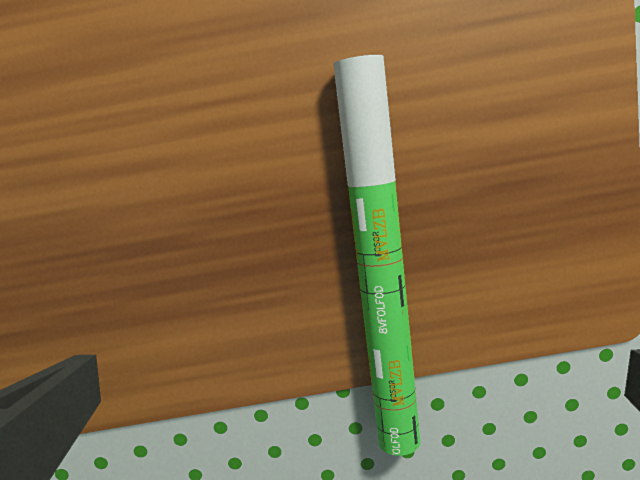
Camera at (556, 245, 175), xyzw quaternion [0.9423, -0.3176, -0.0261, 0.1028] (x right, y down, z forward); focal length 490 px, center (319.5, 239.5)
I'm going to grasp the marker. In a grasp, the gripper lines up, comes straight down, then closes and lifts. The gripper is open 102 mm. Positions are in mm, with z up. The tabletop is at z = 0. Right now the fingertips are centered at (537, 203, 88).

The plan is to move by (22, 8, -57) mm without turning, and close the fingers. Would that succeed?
No

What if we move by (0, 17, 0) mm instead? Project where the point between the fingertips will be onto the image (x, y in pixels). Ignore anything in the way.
(312, 309)

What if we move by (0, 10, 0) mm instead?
(335, 338)
